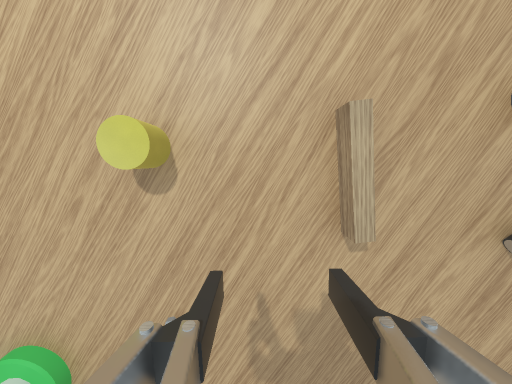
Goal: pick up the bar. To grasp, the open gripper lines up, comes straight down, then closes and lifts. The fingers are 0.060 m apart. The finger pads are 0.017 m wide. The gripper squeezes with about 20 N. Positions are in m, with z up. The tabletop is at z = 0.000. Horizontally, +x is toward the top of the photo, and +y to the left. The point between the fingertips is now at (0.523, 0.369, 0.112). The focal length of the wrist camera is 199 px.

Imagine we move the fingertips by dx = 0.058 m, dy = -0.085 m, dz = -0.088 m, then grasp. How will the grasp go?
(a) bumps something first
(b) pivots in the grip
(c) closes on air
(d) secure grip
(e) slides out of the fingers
d

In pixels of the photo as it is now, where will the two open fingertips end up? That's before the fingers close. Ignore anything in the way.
(325, 173) and (387, 172)

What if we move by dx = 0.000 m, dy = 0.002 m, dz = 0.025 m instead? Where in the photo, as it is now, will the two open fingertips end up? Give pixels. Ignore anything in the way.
(209, 317) and (343, 315)

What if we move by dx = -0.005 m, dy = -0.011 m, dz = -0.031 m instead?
(244, 265) and (327, 263)
